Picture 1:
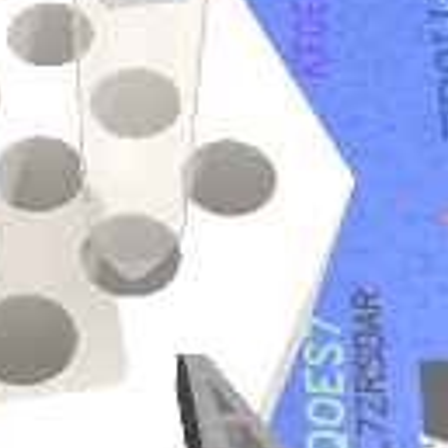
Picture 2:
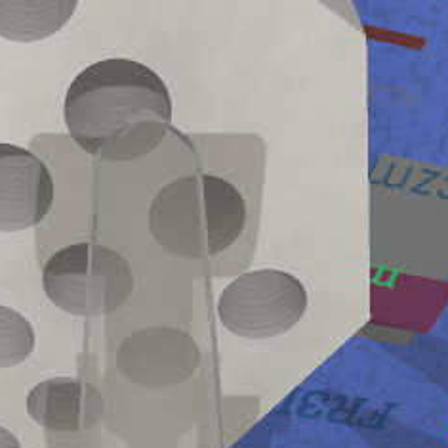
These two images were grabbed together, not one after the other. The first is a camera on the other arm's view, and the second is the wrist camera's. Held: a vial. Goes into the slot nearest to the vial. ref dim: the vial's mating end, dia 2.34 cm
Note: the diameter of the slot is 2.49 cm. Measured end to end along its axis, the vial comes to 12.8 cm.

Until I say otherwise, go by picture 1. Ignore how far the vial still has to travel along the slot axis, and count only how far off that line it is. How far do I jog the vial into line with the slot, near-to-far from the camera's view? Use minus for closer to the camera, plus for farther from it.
+6 mm

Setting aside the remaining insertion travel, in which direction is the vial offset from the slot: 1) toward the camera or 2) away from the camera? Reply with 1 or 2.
1

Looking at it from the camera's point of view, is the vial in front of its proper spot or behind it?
front
